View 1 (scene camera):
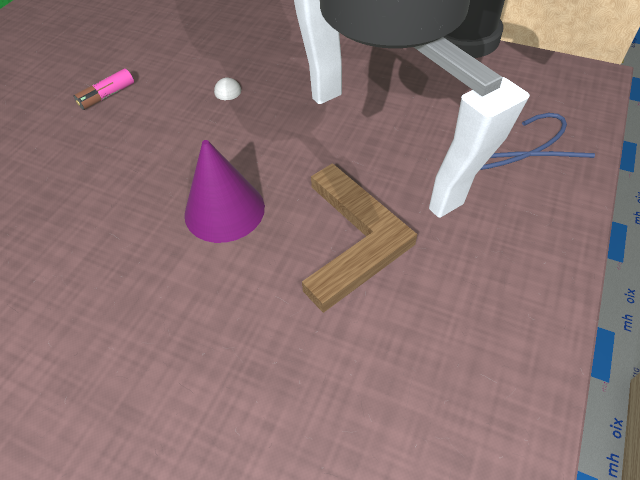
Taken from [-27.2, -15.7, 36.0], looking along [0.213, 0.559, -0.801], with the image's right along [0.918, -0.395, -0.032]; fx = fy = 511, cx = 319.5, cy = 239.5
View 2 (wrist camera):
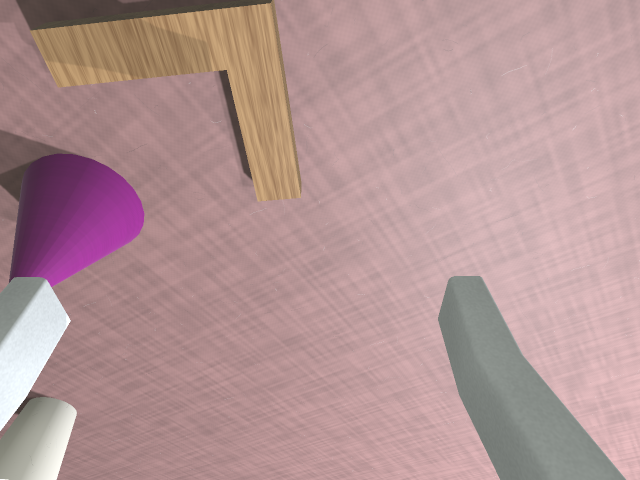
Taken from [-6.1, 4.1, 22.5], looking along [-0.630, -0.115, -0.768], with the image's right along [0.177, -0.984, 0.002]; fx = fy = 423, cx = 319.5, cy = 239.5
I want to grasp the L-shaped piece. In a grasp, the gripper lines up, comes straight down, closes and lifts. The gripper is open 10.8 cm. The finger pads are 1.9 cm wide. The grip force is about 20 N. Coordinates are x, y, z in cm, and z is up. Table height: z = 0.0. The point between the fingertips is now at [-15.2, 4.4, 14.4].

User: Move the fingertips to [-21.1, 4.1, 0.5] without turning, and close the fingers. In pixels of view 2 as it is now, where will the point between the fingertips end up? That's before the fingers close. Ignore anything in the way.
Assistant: [277, 195]

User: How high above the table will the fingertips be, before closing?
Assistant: 0.5 cm

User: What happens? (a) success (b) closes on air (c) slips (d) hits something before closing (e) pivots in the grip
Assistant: a
